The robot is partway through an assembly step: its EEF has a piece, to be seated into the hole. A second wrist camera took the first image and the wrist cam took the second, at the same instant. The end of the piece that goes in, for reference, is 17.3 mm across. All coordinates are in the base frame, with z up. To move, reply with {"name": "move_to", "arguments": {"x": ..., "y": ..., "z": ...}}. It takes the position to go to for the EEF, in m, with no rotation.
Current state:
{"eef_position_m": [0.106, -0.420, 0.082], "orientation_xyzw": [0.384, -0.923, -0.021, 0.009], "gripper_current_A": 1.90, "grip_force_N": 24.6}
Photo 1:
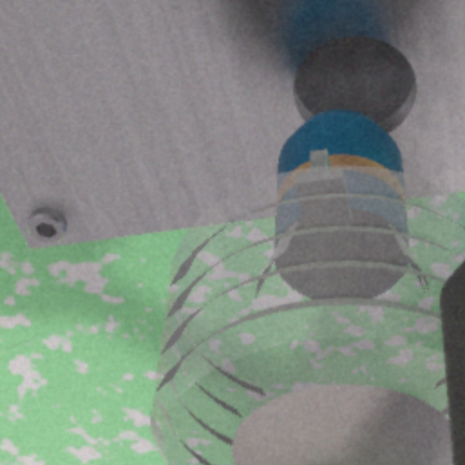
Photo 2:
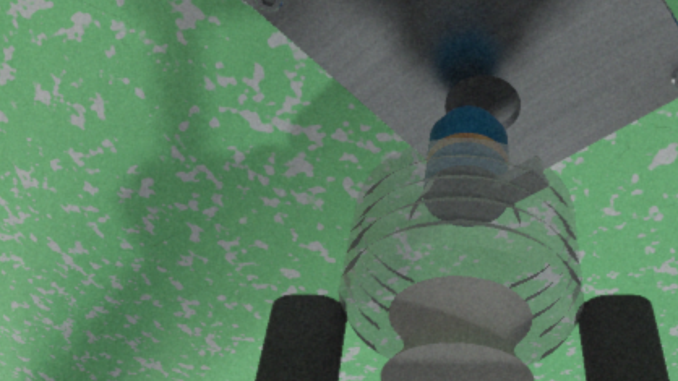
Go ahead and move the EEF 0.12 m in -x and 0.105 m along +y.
{"name": "move_to", "arguments": {"x": -0.014, "y": -0.315, "z": 0.082}}

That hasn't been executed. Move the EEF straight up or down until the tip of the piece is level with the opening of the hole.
{"name": "move_to", "arguments": {"x": 0.106, "y": -0.420, "z": 0.072}}
